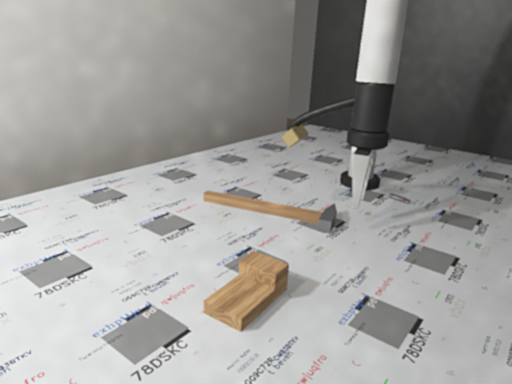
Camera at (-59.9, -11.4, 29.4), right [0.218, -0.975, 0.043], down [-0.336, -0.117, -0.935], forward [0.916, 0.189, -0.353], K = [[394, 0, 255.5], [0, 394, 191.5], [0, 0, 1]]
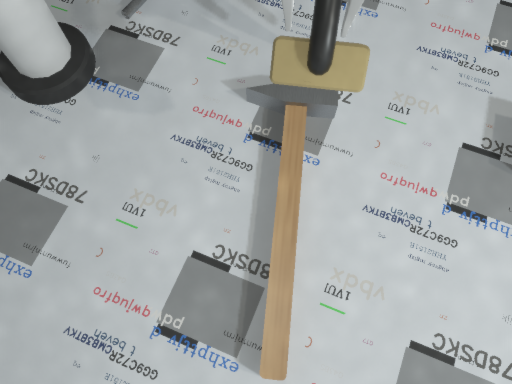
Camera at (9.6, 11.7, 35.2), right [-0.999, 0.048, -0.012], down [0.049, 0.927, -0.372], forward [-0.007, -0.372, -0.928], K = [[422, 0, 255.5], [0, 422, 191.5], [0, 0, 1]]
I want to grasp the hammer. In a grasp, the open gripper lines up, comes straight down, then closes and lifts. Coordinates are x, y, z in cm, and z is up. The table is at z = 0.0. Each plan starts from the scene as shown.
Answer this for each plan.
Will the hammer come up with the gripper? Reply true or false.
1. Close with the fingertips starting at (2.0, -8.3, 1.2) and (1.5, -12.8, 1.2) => true
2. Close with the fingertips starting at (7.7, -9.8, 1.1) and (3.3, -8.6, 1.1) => true
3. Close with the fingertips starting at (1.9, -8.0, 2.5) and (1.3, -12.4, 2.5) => false
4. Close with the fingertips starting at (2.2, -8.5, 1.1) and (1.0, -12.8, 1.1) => true
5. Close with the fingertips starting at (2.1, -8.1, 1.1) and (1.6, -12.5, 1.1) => true
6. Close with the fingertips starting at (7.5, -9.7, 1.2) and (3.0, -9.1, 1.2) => true
